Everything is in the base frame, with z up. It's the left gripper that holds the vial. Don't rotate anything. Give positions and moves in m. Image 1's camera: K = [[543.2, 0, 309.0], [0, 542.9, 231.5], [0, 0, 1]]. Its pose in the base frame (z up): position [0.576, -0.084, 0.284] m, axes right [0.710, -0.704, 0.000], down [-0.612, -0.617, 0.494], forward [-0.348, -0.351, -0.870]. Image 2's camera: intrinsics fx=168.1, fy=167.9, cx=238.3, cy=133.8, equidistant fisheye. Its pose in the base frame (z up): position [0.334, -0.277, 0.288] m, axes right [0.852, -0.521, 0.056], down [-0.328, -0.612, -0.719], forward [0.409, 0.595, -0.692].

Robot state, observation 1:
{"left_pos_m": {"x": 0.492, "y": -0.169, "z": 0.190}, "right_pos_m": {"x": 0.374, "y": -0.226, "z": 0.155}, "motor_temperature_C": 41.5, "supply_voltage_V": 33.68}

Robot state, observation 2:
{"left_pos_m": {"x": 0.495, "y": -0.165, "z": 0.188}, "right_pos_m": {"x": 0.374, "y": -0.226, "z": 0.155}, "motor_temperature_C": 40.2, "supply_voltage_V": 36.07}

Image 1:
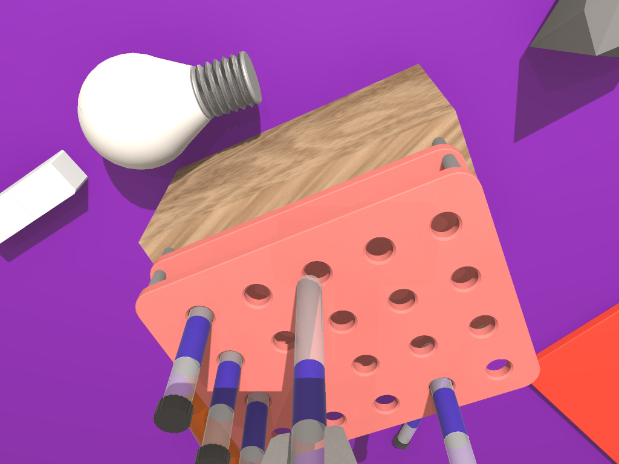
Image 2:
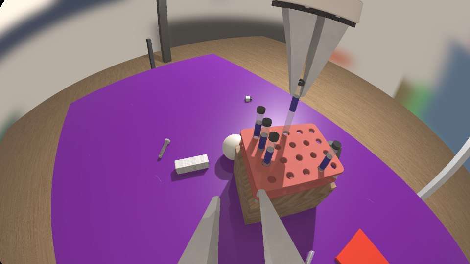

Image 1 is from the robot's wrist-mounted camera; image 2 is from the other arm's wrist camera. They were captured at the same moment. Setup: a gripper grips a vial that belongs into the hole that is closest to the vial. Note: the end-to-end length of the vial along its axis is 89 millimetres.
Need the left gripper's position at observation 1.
{"x": 0.492, "y": -0.169, "z": 0.190}

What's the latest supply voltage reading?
36.07 V
